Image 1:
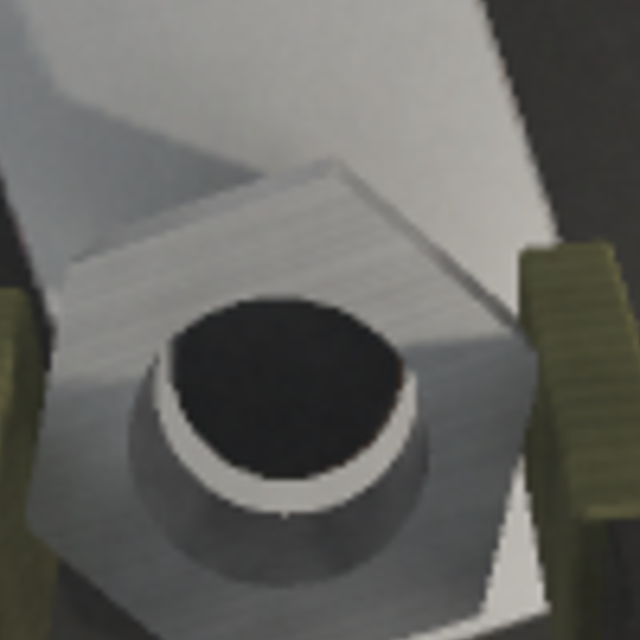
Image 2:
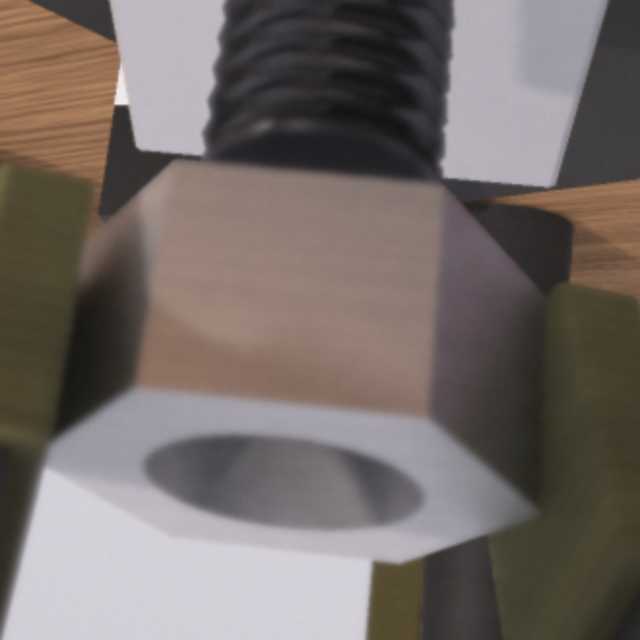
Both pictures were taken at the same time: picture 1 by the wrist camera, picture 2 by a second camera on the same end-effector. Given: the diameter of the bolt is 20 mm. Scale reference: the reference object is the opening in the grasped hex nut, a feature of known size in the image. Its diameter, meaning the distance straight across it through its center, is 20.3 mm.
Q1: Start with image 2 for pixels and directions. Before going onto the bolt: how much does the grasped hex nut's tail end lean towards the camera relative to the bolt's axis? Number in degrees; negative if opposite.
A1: 0
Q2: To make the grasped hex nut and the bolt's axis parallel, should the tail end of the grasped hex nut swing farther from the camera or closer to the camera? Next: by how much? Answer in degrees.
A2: 0°
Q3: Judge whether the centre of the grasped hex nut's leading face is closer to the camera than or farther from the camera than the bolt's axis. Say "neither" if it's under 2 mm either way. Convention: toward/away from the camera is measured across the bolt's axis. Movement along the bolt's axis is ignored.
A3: neither
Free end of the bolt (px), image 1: [287, 368]
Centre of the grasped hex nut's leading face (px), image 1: [286, 388]
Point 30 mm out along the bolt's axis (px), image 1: [273, 468]
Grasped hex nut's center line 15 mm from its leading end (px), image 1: [279, 438]
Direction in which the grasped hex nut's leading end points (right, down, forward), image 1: [0.05, -0.10, 0.99]
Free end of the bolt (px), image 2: [319, 190]
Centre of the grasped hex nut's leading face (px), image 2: [308, 273]
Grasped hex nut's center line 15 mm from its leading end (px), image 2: [286, 459]
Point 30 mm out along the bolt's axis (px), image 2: [276, 563]
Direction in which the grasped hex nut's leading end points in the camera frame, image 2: [0.12, -0.86, 0.50]
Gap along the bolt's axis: 7.4 mm
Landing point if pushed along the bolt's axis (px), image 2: [317, 190]
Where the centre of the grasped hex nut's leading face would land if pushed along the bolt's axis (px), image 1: [289, 368]
